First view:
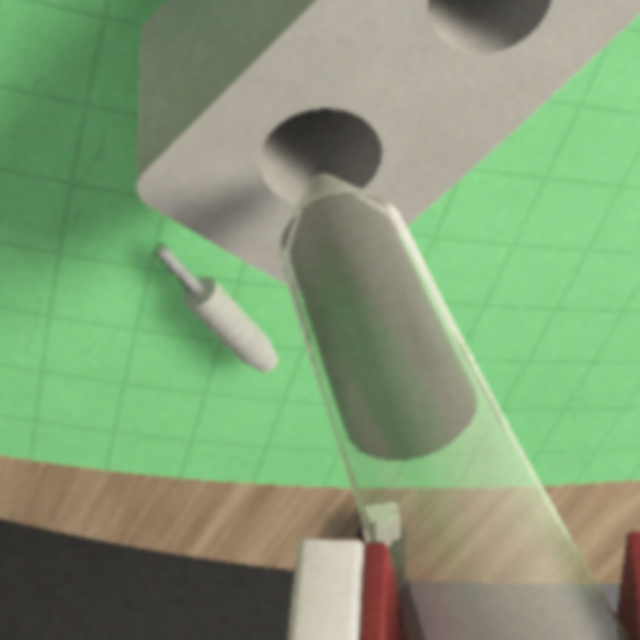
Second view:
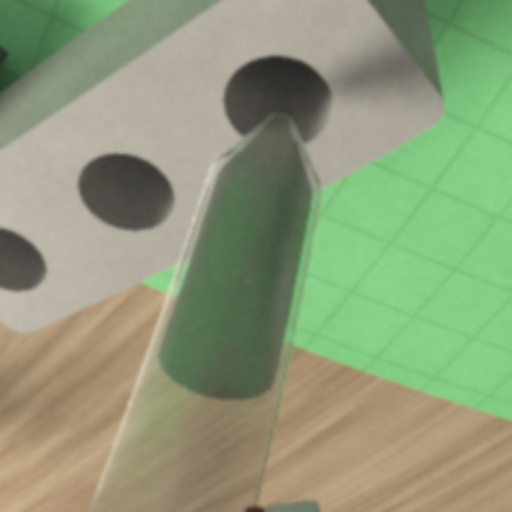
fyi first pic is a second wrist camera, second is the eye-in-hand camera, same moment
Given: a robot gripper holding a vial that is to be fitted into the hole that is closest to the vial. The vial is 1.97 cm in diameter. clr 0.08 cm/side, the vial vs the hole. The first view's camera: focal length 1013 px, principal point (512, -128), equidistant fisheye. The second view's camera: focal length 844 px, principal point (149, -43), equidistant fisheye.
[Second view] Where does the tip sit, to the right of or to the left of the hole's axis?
right
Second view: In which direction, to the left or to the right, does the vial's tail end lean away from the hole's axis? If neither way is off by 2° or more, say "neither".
left
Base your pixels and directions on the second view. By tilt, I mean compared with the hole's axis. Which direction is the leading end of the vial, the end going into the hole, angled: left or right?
right
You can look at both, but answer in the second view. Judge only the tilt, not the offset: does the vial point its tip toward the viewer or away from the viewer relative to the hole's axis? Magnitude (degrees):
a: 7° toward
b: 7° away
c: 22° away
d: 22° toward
a
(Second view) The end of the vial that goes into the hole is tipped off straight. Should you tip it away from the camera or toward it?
away
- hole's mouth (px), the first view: (321, 158)
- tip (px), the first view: (320, 186)
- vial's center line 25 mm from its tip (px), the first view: (354, 274)
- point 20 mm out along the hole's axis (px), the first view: (340, 235)
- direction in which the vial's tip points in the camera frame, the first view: [-0.35, -0.25, 0.90]
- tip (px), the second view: (280, 122)
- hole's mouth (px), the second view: (277, 103)
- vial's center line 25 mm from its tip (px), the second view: (256, 218)
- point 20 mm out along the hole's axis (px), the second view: (267, 164)
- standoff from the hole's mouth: 0.0069 m
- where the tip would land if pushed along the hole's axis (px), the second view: (283, 103)
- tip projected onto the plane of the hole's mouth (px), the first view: (314, 160)
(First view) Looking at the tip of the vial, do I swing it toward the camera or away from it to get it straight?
Toward
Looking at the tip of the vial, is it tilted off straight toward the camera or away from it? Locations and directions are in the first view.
Away
